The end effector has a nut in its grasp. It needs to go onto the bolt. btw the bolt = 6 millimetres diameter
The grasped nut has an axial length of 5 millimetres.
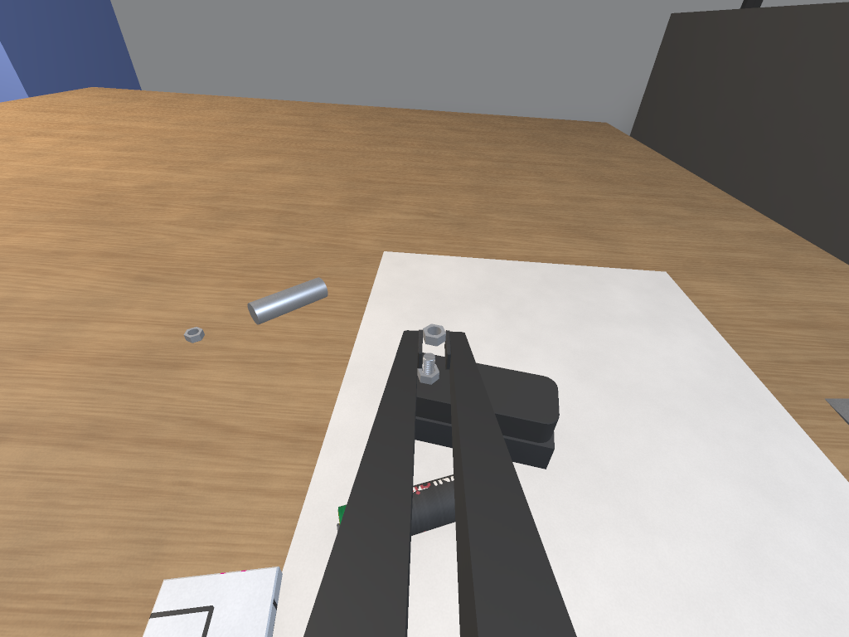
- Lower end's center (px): (433, 339)
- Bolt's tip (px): (429, 356)
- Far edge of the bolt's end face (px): (429, 352)
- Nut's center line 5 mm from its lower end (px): (434, 331)
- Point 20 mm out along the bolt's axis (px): (431, 323)
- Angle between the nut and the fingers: 90°
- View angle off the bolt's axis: 47°
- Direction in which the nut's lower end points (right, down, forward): [-0.04, 0.81, 0.59]
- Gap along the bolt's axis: 9.3 mm
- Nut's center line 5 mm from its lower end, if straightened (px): (434, 331)
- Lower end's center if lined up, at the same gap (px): (430, 341)
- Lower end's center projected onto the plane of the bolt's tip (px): (432, 354)
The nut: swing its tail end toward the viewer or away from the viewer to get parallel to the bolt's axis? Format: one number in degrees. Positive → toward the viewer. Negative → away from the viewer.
1
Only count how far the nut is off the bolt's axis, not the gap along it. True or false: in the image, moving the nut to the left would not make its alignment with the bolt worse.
True
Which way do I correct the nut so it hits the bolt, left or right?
left
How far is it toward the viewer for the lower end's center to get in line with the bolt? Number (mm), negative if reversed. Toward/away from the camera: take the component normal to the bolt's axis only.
1.9
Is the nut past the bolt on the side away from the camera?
Yes
